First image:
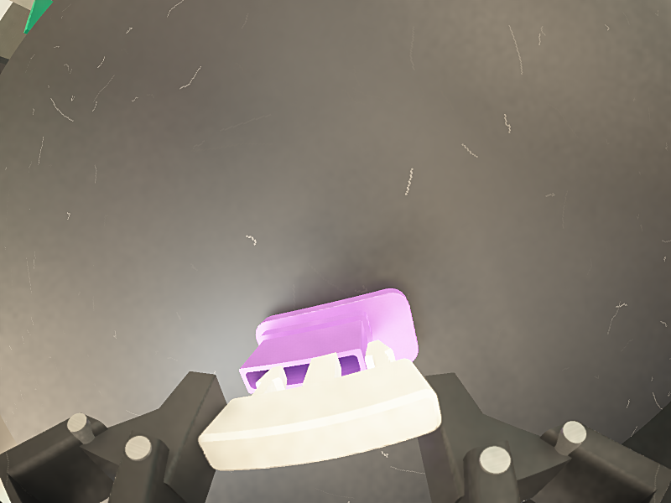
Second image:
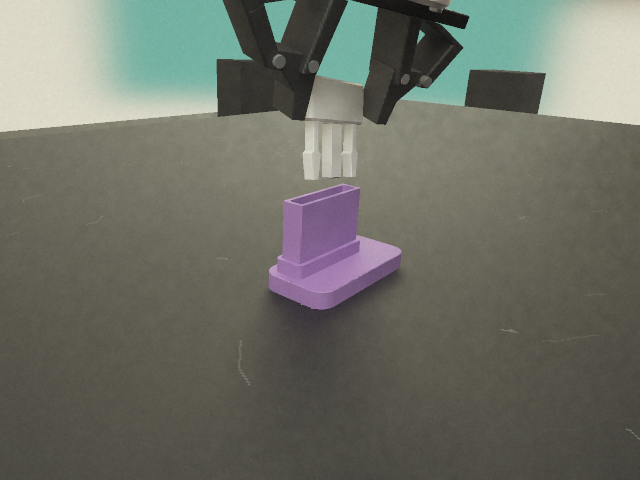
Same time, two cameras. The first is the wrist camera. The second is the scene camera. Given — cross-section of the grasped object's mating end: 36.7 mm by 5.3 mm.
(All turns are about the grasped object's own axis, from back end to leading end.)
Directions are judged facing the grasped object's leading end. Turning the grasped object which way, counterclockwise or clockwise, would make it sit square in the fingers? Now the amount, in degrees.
Counterclockwise, 15°
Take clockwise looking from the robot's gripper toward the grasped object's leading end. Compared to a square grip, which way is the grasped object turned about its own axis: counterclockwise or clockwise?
Counterclockwise
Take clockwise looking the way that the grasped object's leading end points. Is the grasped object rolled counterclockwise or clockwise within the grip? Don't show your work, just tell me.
Counterclockwise
